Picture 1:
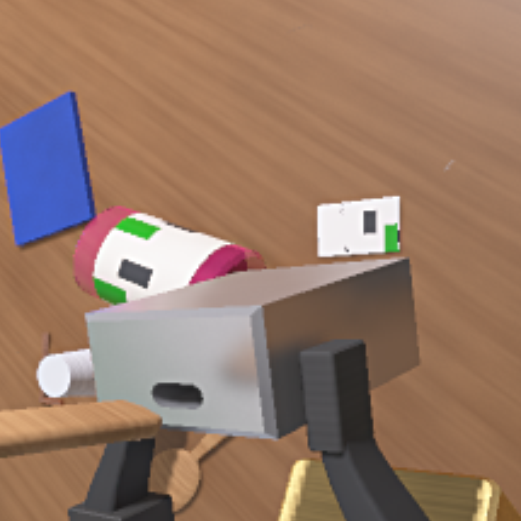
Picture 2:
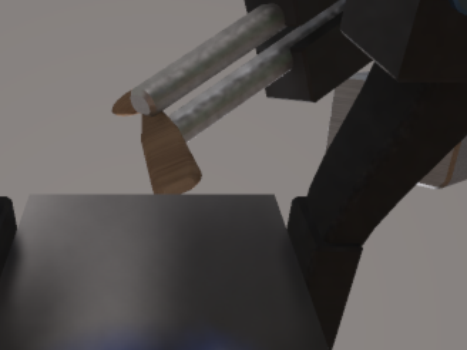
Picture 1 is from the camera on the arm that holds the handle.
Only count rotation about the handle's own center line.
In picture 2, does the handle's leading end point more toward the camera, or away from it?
toward
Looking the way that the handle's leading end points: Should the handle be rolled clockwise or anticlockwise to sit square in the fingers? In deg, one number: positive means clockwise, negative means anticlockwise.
0
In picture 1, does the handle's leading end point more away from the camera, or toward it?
away
